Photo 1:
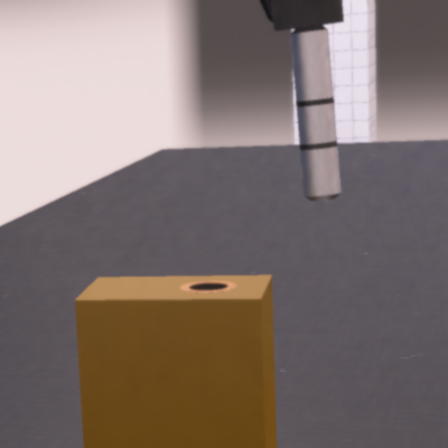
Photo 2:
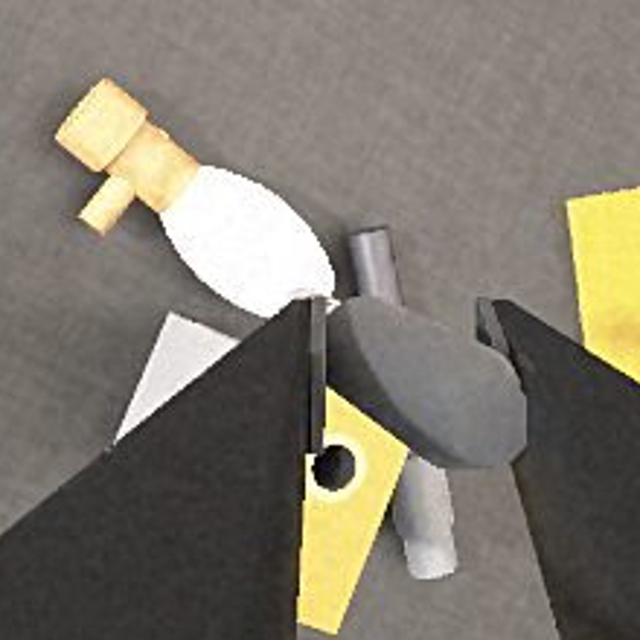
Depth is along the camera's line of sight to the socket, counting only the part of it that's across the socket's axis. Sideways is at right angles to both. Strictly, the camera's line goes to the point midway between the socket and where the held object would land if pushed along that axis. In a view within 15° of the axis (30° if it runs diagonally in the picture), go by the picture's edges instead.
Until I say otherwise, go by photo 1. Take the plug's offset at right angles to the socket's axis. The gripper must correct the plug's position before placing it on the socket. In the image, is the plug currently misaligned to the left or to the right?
To the right
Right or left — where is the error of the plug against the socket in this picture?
Right
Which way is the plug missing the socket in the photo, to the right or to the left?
It's missing it to the right.
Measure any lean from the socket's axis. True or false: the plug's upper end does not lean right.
true
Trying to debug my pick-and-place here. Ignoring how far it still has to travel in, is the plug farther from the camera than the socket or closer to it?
Farther
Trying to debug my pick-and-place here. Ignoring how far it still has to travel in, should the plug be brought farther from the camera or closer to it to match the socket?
Closer
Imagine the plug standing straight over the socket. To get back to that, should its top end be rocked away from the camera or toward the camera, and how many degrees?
Toward the camera, 3 degrees.
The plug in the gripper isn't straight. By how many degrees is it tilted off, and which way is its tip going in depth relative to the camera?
3°, tip toward the camera
